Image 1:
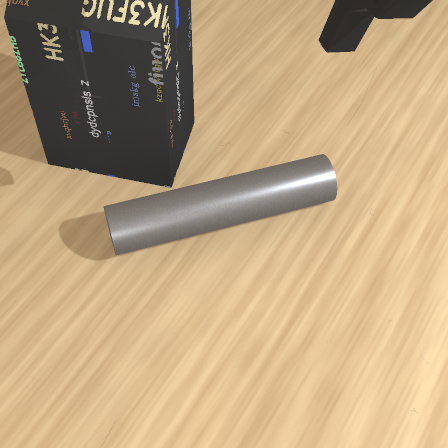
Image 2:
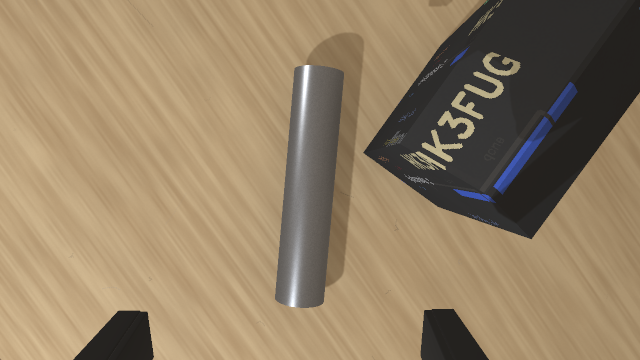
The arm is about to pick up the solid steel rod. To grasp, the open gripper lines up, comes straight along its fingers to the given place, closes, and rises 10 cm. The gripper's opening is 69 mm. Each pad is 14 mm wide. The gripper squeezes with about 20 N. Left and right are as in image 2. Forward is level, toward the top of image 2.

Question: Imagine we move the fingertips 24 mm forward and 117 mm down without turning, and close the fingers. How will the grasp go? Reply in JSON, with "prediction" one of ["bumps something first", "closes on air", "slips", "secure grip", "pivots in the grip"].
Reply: {"prediction": "closes on air"}

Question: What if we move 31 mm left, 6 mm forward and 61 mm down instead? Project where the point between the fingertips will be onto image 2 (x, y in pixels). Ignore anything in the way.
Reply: (221, 257)

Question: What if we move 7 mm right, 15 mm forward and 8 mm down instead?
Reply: (312, 266)
